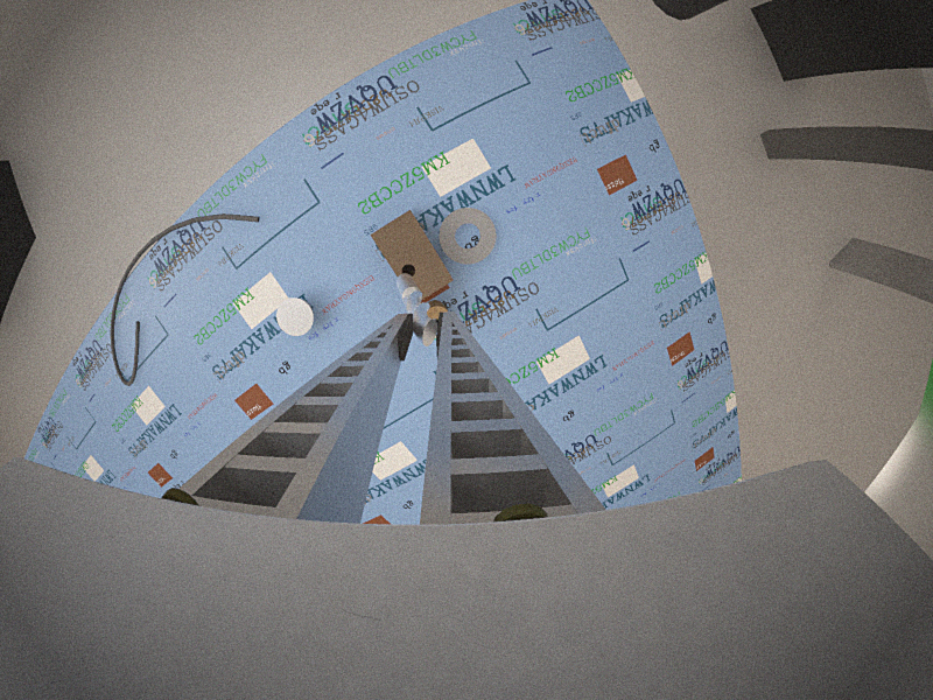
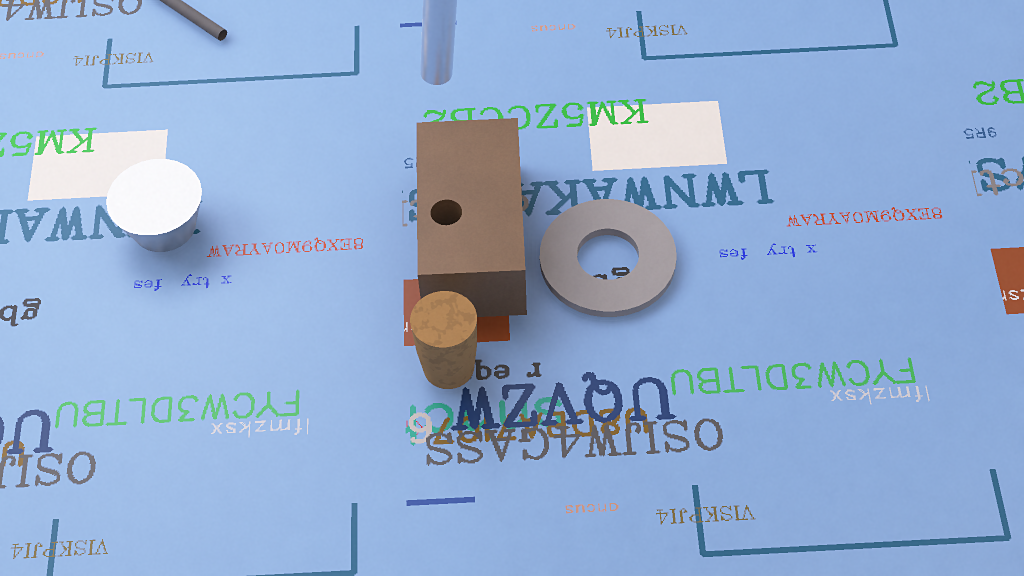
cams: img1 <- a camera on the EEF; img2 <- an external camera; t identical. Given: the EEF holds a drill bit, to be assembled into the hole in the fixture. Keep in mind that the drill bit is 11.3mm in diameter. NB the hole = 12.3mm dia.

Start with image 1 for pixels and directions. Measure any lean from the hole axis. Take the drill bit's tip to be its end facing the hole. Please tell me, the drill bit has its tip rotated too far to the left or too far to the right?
Too far to the left.
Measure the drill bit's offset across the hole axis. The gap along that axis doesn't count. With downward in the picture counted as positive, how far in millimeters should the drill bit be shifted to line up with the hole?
+5 mm
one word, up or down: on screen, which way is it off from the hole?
up
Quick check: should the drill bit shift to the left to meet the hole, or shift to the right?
It should shift to the right.
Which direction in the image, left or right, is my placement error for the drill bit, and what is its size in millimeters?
Left, 2 mm
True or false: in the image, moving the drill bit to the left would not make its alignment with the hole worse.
False
